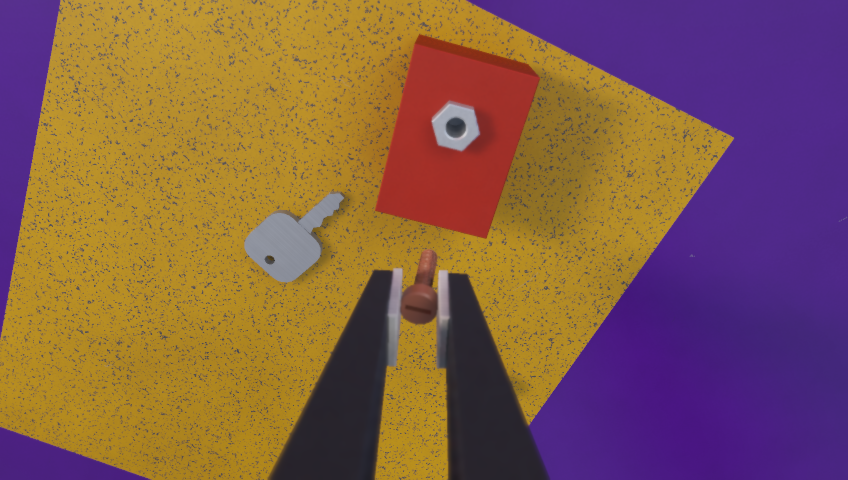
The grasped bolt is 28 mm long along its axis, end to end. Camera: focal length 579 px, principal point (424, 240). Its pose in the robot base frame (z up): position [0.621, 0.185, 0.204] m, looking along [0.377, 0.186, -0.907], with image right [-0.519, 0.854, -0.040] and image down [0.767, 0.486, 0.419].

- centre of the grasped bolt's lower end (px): (429, 256)
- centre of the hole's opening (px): (455, 128)
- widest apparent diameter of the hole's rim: 21 px
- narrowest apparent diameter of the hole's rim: 20 px
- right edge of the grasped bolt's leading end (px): (437, 256)
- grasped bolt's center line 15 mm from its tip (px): (423, 282)
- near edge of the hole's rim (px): (456, 118)

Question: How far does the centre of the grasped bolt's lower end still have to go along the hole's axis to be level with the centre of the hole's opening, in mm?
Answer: Can't tell exactly when looking along the axis: roughly 6 to 24 mm. A look from the side would settle it.
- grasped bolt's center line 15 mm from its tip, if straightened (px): (427, 281)
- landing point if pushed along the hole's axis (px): (431, 227)

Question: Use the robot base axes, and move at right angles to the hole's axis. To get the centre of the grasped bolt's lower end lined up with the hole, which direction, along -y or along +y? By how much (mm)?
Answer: 11 mm -y

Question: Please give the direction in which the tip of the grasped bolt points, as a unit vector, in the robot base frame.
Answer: [-0.06, 0.04, -1.00]

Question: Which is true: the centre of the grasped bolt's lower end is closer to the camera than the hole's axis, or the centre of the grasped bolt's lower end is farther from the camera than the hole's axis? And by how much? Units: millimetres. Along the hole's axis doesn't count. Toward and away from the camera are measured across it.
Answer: 32 mm farther

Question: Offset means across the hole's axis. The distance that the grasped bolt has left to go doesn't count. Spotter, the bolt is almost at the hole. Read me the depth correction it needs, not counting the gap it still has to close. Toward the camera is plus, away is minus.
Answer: +32 mm

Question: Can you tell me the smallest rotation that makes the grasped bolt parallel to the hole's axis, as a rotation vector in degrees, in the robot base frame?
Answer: [-2, -3, 0]

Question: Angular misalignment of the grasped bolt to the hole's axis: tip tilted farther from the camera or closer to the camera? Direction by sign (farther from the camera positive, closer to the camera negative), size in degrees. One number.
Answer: -2

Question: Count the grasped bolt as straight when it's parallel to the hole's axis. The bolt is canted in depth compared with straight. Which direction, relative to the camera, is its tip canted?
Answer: Toward the camera

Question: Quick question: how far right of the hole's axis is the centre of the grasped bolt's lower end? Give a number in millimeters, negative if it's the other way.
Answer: -7

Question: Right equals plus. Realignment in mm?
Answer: 7 mm
